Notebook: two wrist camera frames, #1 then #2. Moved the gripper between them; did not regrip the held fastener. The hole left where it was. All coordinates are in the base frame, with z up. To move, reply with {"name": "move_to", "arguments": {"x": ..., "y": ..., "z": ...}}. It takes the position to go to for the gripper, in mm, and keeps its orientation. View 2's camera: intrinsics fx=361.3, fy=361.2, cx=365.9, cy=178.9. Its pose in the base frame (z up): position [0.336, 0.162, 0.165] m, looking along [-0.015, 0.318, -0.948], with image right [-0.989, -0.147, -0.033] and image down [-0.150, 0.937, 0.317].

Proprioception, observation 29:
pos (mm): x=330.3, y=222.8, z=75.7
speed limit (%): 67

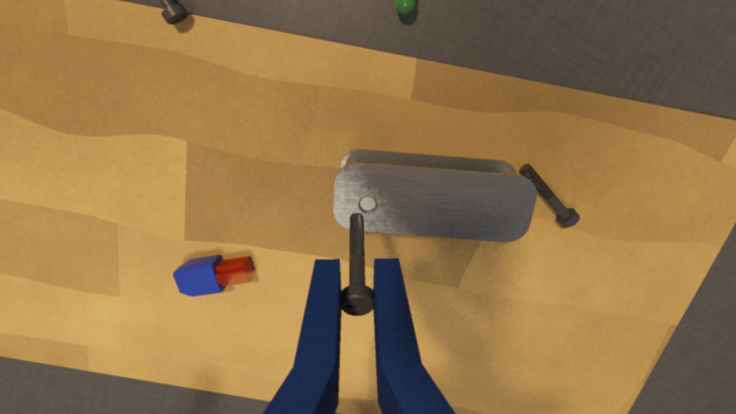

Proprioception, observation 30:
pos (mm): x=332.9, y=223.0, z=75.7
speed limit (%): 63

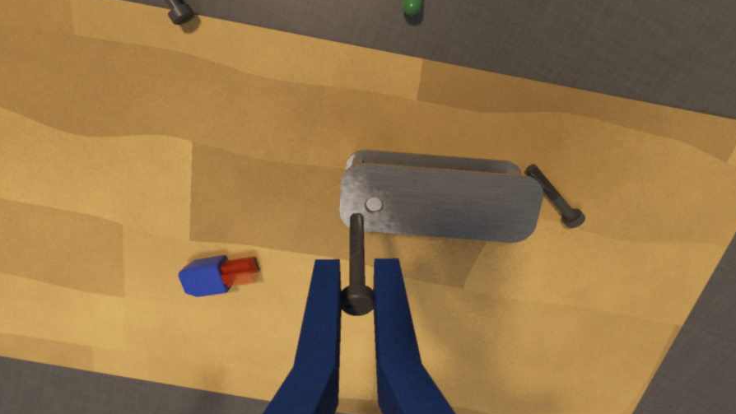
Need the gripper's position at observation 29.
x=330.3, y=222.8, z=75.7
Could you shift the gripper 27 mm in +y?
{"name": "move_to", "arguments": {"x": 332.9, "y": 250.0, "z": 75.7}}
